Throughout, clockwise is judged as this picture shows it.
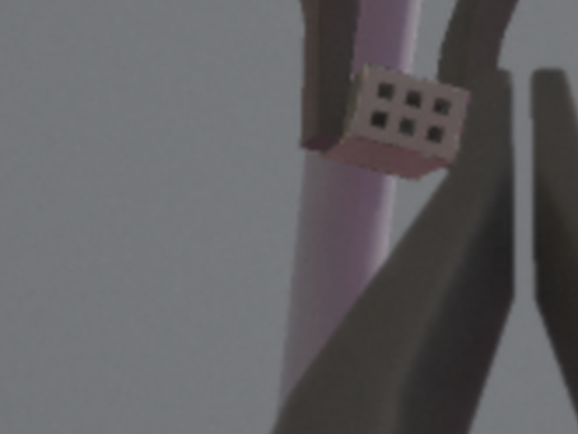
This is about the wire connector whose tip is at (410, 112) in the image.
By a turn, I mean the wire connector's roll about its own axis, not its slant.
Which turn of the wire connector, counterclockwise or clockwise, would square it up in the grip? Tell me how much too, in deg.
7° counterclockwise
